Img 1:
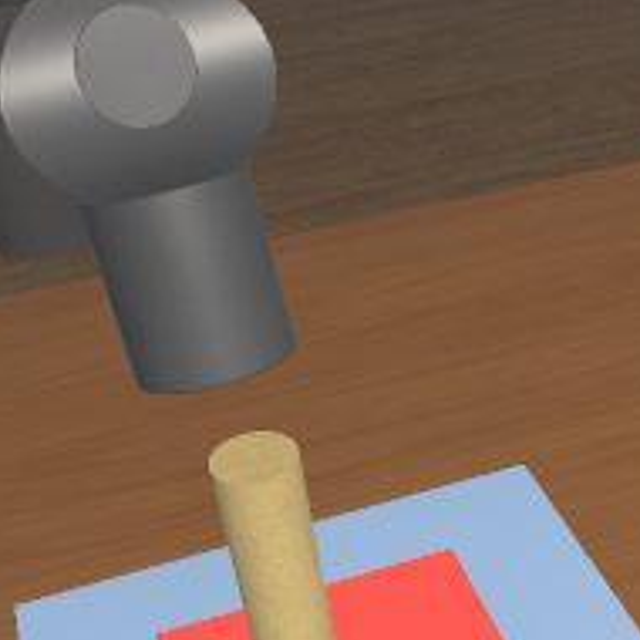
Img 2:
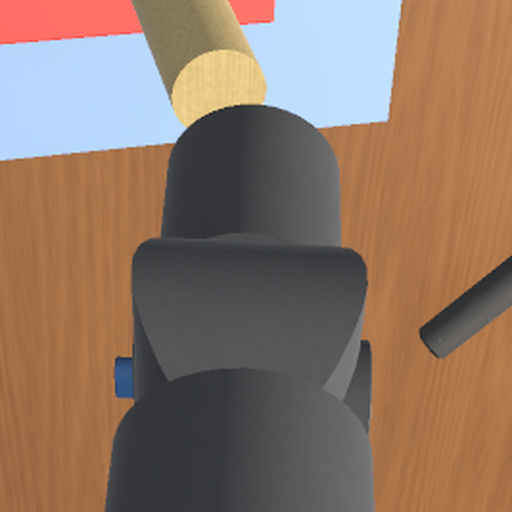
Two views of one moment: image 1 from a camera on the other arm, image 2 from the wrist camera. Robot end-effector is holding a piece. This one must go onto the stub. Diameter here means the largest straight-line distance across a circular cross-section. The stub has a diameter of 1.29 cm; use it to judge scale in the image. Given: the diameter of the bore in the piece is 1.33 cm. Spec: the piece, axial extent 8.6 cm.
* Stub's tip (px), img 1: (253, 457)
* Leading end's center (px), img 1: (217, 364)
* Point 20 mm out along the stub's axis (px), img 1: (226, 335)
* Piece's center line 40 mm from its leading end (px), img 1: (125, 54)
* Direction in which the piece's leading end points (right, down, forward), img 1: [0.20, 0.89, 0.40]
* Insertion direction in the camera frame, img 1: [0.07, 0.78, 0.62]
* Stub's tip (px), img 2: (219, 94)
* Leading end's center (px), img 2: (253, 177)
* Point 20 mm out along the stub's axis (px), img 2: (256, 180)
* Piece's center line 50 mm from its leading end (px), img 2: (242, 473)
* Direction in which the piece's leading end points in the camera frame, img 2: [-0.01, -0.77, 0.64]
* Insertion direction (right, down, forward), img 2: [-0.28, -0.73, 0.63]
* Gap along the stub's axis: 16.4 mm
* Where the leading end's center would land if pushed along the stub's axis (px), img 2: (223, 107)
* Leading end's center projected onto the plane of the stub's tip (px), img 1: (240, 463)

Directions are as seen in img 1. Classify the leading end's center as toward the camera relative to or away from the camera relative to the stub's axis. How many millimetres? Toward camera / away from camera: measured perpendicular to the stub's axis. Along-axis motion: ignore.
Toward, 0.8 mm

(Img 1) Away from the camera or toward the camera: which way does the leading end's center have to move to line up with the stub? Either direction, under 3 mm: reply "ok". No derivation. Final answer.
ok
